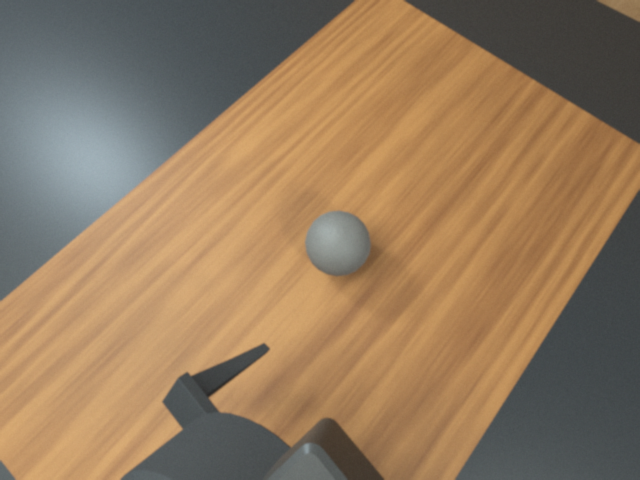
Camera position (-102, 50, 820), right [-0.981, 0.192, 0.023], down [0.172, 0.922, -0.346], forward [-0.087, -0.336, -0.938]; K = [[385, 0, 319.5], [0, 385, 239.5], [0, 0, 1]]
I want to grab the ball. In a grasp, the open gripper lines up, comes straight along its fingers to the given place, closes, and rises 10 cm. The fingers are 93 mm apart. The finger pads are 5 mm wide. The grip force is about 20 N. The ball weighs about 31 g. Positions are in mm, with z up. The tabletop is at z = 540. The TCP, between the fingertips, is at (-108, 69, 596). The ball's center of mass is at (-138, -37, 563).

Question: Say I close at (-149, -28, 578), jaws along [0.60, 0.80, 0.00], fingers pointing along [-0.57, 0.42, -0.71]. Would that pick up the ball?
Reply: No.
